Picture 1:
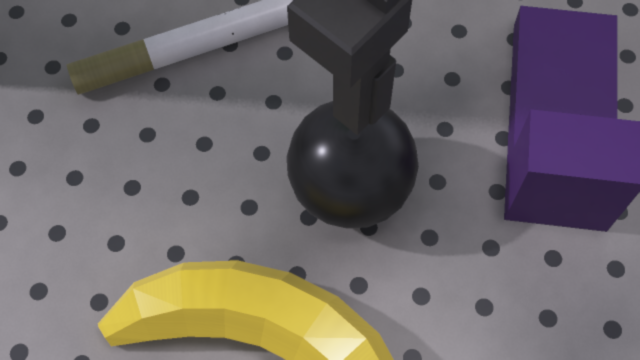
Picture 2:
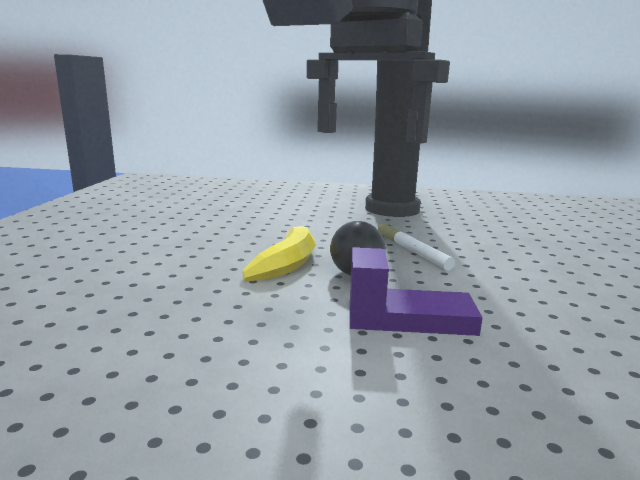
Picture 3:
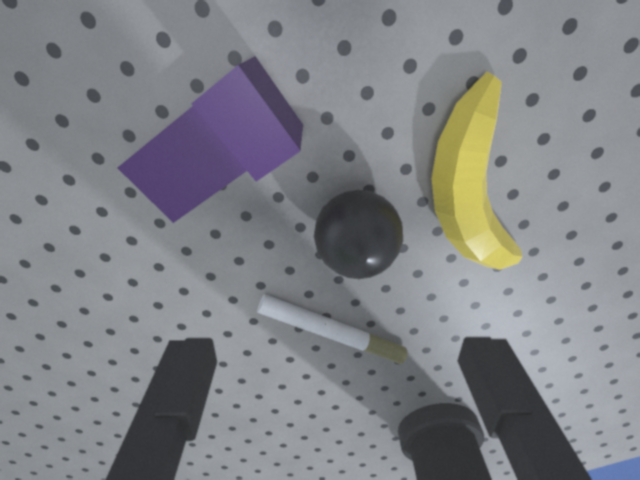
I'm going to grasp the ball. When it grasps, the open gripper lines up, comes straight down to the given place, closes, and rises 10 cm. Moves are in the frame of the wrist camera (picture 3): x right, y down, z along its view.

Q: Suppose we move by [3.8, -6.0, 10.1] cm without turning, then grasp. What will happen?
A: A finger catches its edge, and pushes it aside.
